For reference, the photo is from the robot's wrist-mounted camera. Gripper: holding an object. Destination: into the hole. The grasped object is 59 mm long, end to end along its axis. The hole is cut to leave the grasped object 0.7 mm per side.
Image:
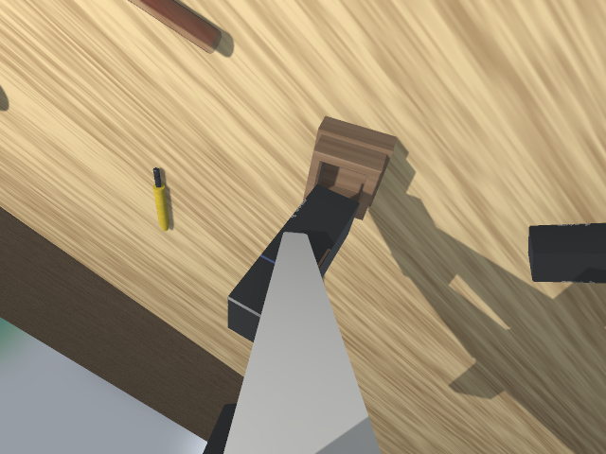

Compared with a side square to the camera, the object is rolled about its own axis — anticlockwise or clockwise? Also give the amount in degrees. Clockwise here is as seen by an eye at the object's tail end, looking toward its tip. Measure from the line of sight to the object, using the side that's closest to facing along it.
12.6 degrees anticlockwise
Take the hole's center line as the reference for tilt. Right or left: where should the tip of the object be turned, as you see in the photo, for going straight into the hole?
left
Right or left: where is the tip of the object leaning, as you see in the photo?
right
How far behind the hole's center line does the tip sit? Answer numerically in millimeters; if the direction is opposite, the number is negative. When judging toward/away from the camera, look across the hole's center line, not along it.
-1.3
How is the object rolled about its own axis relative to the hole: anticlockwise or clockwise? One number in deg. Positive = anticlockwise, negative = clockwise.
0.0
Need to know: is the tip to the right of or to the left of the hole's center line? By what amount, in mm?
1.0 mm right
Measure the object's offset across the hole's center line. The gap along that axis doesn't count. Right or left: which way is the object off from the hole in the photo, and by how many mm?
Right, 1.0 mm
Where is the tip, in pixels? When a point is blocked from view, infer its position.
[333, 209]
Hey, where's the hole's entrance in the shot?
[339, 187]
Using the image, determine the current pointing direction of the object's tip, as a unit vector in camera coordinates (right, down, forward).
[0.47, -0.60, 0.65]
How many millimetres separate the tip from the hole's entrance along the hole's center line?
14.6 mm
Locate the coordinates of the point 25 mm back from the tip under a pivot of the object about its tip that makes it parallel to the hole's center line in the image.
[315, 256]
